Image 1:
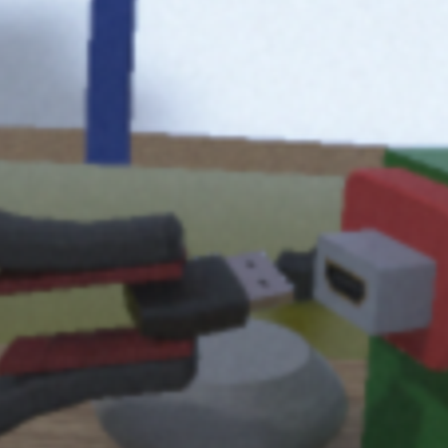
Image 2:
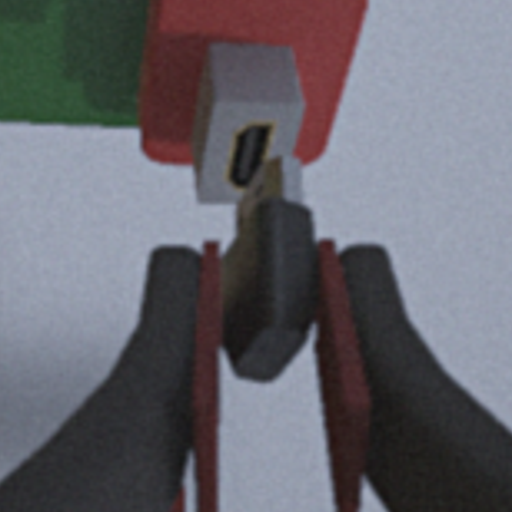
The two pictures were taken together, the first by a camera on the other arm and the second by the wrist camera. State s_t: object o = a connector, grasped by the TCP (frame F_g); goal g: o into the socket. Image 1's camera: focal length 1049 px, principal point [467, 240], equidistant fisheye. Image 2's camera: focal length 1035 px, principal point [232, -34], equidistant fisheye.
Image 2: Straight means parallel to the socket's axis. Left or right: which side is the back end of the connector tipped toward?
Left
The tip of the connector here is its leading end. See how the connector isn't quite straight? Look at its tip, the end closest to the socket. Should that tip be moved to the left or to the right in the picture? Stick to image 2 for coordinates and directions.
Left
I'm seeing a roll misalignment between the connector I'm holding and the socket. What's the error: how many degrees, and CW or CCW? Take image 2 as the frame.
15° CW
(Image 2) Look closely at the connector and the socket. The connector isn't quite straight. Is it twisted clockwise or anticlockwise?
clockwise
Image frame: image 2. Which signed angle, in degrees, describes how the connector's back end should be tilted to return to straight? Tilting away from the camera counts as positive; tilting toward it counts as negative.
+4°
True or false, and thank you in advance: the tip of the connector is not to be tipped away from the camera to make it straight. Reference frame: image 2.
True
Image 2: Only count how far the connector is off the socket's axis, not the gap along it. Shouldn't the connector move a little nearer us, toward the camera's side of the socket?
No
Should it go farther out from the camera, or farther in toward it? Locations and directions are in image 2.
Farther out from the camera, 6 mm.
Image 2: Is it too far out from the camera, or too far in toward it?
Too far in toward the camera, 6 mm.
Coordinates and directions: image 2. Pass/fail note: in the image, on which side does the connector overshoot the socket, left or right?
Right
